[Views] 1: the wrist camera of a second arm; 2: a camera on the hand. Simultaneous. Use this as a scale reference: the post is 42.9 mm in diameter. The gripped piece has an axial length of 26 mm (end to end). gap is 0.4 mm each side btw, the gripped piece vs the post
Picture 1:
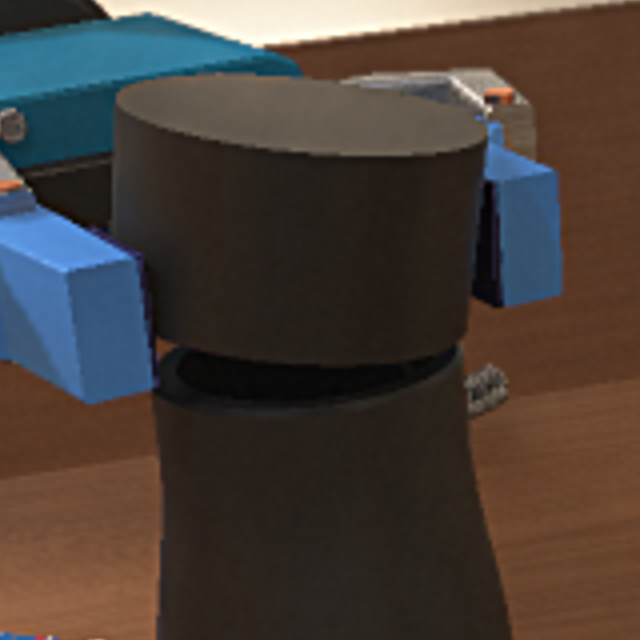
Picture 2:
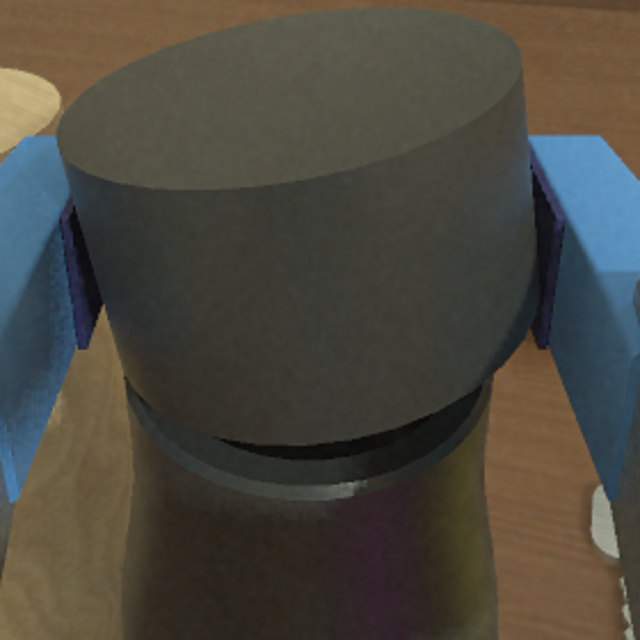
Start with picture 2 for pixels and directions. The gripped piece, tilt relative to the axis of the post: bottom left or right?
right
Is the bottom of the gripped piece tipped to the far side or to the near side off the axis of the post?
near side
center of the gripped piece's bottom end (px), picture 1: [289, 311]
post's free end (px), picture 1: [305, 357]
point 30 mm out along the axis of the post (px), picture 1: [283, 133]
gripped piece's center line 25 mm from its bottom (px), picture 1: [302, 121]
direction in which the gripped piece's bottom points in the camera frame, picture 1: [-0.10, 0.89, 0.44]
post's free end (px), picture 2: [308, 338]
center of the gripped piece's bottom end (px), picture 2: [325, 288]
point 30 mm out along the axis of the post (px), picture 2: [308, 108]
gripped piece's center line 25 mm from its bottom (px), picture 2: [289, 87]
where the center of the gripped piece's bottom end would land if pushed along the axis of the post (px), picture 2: [325, 335]
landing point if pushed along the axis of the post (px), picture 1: [294, 361]
